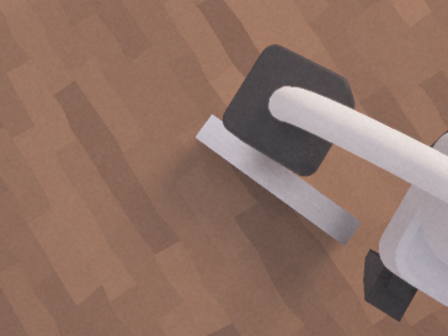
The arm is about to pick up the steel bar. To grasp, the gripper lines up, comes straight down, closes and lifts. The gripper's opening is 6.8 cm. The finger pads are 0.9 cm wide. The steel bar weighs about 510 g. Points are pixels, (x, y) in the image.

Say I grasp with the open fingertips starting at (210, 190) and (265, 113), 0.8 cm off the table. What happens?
It's held firmly, and lifts cleanly.
